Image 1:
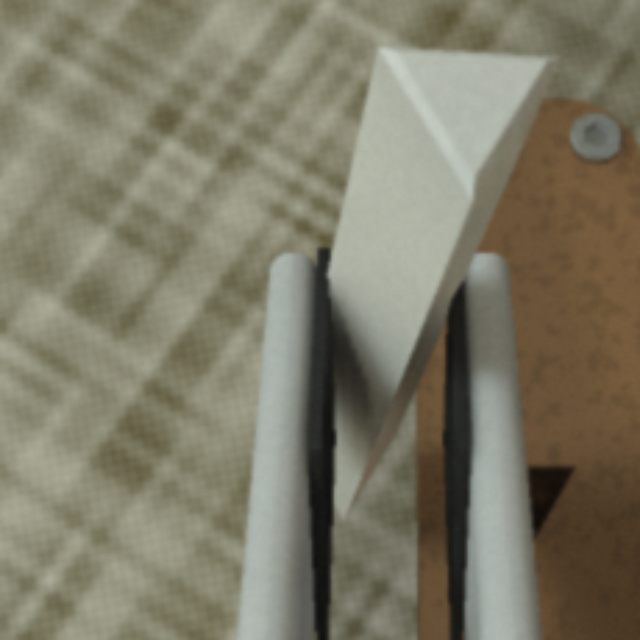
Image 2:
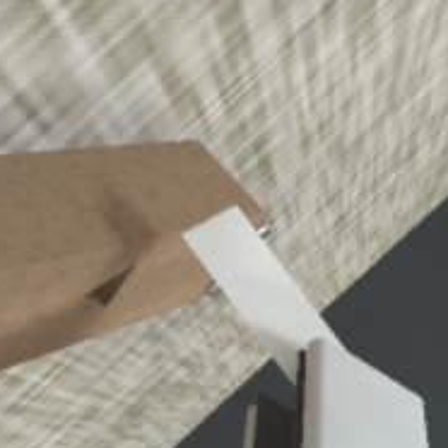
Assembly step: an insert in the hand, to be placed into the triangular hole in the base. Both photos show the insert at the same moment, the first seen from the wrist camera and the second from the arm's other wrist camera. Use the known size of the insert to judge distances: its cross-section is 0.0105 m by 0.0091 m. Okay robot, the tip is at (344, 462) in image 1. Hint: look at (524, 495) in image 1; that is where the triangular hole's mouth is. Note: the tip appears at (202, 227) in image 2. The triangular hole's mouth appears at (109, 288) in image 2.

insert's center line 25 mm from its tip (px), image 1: (370, 387)
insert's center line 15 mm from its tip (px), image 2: (262, 307)
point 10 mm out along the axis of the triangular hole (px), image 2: (152, 334)
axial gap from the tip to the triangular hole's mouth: 5 mm
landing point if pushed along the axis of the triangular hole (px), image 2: (177, 200)
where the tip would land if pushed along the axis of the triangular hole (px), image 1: (345, 476)

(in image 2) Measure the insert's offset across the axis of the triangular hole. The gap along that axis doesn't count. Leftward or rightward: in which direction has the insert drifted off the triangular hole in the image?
Rightward

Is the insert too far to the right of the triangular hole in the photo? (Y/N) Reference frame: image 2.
Y

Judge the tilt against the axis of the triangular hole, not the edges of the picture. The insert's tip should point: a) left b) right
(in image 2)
a

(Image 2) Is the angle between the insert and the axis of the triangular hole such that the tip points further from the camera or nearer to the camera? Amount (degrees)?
nearer, 4 deg

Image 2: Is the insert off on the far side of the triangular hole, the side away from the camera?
No

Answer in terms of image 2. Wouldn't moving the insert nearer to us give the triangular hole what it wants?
No
